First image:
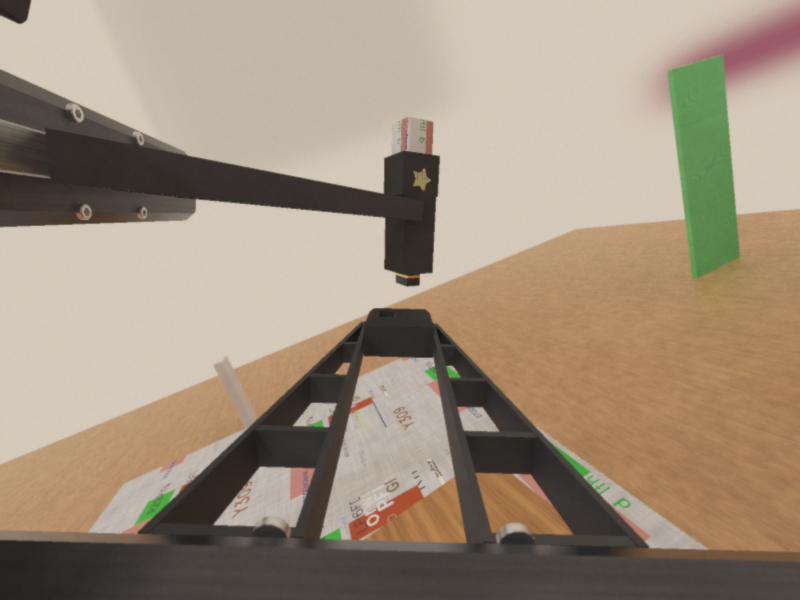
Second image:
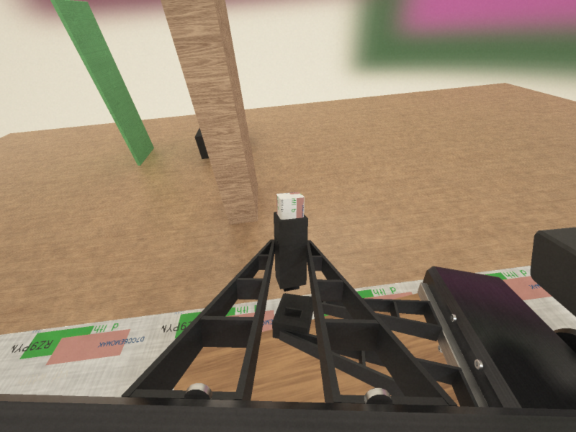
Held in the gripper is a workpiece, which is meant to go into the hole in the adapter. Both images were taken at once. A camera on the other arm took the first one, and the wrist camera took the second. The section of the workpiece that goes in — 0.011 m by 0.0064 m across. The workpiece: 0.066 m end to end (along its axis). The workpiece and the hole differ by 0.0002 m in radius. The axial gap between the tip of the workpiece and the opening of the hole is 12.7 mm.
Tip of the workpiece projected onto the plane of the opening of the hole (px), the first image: (406, 311)

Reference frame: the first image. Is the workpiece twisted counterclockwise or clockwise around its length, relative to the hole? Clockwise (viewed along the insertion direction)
Counterclockwise
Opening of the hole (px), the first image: (386, 313)
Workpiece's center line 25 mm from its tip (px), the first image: (409, 227)
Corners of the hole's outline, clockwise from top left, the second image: (285, 307), (301, 310), (299, 317), (282, 314)
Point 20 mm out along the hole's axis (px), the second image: (292, 287)
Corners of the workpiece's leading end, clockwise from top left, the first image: (395, 282), (407, 282), (419, 285), (407, 286)

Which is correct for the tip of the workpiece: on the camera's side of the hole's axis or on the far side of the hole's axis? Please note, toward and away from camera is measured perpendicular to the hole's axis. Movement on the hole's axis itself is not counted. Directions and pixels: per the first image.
Far side

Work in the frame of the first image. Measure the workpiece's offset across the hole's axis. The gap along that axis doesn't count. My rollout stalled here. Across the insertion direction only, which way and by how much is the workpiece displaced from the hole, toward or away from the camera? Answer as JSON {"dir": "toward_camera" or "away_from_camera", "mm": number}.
{"dir": "away_from_camera", "mm": 3.2}
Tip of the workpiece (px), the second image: (290, 287)

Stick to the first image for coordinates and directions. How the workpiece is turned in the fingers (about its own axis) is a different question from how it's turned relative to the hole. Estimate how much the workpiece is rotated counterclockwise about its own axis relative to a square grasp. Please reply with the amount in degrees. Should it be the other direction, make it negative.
+16

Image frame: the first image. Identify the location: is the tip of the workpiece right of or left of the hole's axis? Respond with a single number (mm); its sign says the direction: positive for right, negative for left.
+8.9
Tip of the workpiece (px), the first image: (407, 284)

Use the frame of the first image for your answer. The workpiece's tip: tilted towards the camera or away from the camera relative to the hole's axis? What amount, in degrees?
0°
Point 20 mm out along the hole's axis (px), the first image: (387, 268)
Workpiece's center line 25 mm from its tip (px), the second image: (290, 255)
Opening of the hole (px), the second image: (292, 312)
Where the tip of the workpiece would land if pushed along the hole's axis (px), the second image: (290, 302)

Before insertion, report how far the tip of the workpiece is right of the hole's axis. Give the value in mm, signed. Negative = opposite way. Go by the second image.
-1.3

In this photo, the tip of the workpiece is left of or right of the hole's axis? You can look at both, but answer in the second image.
Left
